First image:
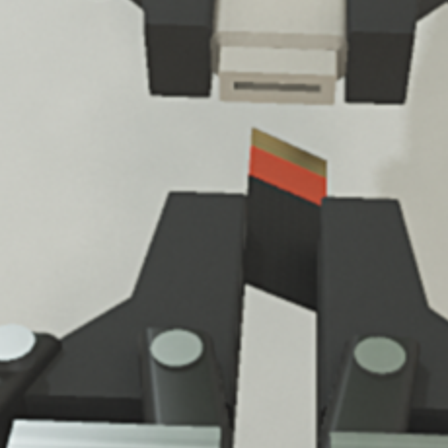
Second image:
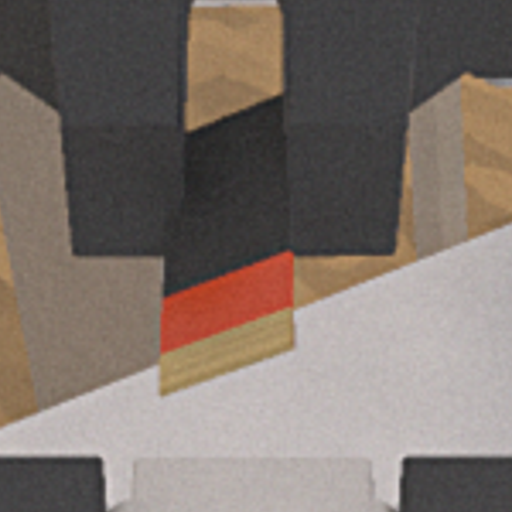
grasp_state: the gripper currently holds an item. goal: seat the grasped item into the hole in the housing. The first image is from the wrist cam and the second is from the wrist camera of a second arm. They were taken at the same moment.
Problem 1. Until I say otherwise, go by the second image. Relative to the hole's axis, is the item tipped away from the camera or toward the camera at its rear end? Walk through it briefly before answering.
Leading end at (225, 372)
20 mm back along its center line: (227, 190)
If it were straight, that would be at (228, 229)
The difference has a component of 40.8 px toward the camera
At about 11.46 px/mm, that's 40.8 / 11.46 = 3.6 mm
Its rear end leans asin(3.6 / 20) = 10° that way, so its leading end points away from the camera
Answer: Toward
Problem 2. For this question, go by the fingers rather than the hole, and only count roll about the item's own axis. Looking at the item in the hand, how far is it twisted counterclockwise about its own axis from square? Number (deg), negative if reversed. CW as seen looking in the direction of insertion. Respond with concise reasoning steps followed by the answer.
Across its leading end, its midline runs from (160, 395) to (293, 347)
Square in the fingers, that would run from (151, 372) to (300, 371)
So it's rolled about 26° clockwise
Answer: -26
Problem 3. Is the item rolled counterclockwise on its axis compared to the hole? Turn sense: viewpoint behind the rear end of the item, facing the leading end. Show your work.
Across its leading end, its midline runs from (160, 395) to (293, 347)
Matched to the hole, that would run from (151, 372) to (300, 371)
So it's rolled about 26° clockwise
Answer: No
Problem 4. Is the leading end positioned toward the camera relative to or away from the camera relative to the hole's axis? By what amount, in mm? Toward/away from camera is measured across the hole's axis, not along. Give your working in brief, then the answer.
The second image: leading end at (225, 372), hole at (252, 491)
The first image: leading end at (289, 144), hole at (277, 88)
Let g be the gap along the axis, d the offset away from the second image's camera, and s the offset to the right in the second image
s ≈ -1.9 mm
In the second image it looks 8.4 mm out along the axis: 0.6 g - 0.8 d - 0.01 s = 8.4
In the first image it looks 6.9 mm out along the axis: 0.67 g + 0.74 d + 0.02 s = 6.9
Solving: g = 12.0 mm, d = -1.5 mm
Answer: Toward, 1.5 mm
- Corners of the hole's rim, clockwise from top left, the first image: (233, 83), (320, 86), (320, 94), (234, 90)
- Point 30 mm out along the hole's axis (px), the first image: (269, 260)
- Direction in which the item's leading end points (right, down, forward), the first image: [0.02, -0.65, 0.76]
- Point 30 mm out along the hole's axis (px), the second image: (252, 258)
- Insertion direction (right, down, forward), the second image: [0.00, 0.65, -0.76]
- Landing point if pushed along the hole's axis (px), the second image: (223, 473)
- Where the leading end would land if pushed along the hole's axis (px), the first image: (291, 81)
